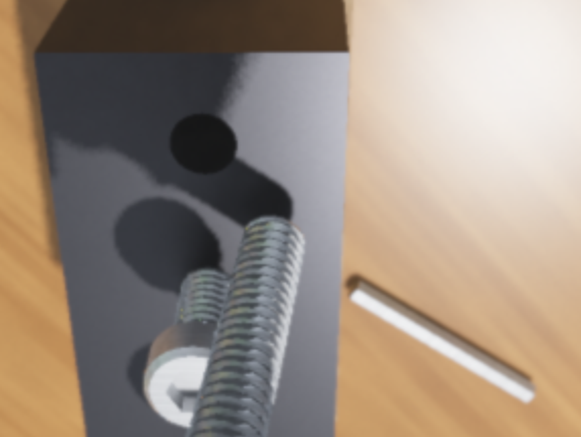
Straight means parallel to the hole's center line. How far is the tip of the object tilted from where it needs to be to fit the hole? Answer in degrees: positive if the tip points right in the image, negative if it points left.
+6°
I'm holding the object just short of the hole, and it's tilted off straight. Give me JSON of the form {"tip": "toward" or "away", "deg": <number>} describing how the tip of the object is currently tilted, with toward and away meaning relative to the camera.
{"tip": "toward", "deg": 10}
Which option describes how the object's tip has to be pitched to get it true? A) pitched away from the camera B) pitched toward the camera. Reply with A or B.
A
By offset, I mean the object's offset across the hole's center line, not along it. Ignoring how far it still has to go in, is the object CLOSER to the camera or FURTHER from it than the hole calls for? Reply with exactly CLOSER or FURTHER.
FURTHER
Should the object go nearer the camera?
Yes
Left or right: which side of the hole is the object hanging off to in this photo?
right
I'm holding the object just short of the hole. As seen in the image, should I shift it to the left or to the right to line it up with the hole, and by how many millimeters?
To the left, 10 mm
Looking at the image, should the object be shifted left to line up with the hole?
Yes
